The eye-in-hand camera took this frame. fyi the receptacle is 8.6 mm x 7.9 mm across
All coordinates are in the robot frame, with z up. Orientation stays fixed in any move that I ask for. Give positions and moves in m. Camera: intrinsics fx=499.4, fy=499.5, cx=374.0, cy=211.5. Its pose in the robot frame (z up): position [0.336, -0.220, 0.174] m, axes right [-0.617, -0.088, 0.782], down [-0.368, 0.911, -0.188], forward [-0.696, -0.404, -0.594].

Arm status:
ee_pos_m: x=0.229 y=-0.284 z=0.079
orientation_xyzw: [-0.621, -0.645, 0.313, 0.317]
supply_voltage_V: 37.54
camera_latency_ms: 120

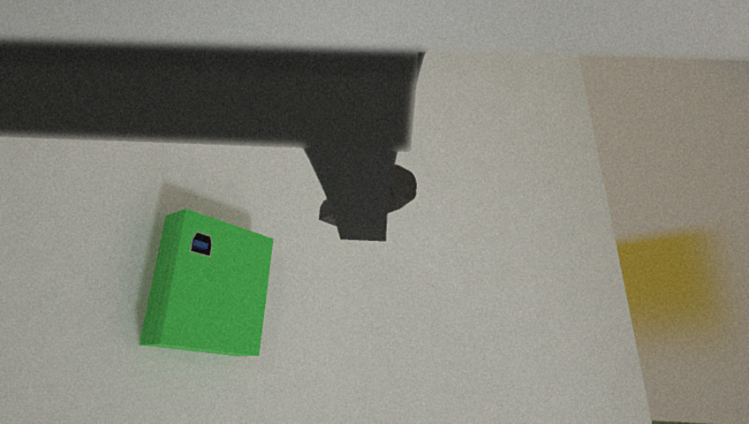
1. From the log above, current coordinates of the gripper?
x=0.229 y=-0.284 z=0.079

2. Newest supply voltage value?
37.54 V

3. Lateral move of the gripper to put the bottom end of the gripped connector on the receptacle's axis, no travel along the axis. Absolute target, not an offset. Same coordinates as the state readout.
x=0.233 y=-0.282 z=0.079

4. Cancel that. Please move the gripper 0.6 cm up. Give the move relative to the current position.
x=0.000 y=0.000 z=0.006
